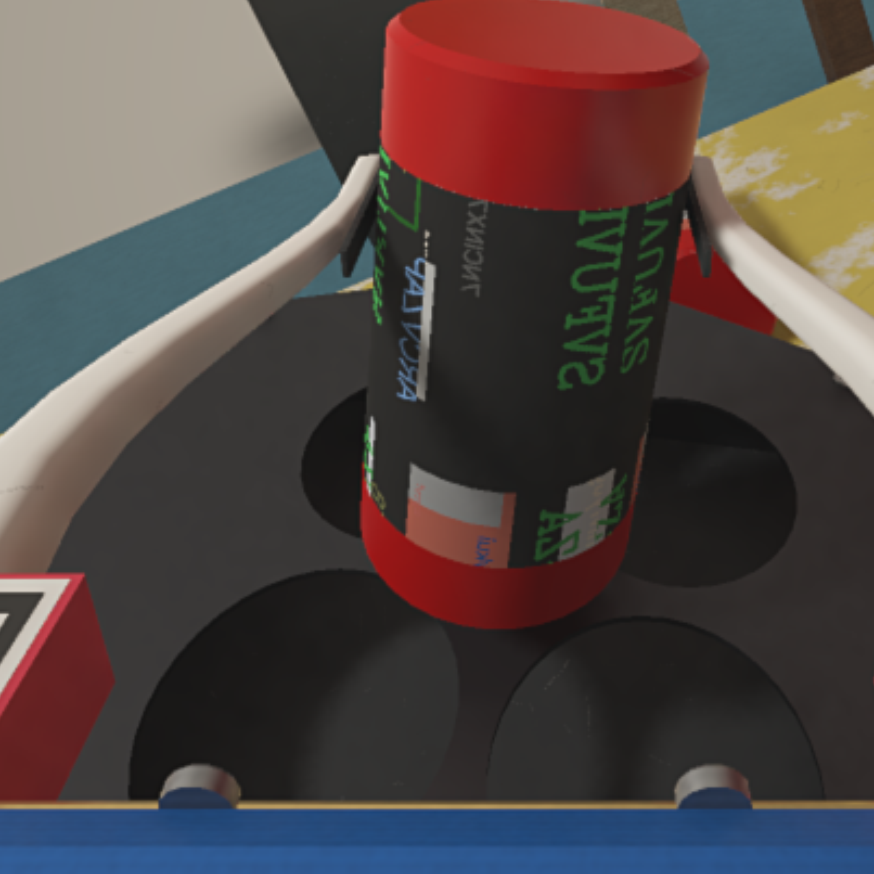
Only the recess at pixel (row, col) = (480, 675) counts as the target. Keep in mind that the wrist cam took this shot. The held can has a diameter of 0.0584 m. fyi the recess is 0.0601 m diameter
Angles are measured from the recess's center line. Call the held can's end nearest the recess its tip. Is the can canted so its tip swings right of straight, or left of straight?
Left
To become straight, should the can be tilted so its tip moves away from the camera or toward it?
It should be tilted so its tip moves away from the camera.
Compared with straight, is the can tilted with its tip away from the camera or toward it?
It's tilted with its tip toward the camera.
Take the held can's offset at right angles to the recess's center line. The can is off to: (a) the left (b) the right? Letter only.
a
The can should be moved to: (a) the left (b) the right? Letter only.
b
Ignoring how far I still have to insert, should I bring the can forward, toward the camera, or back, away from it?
I should bring it back.
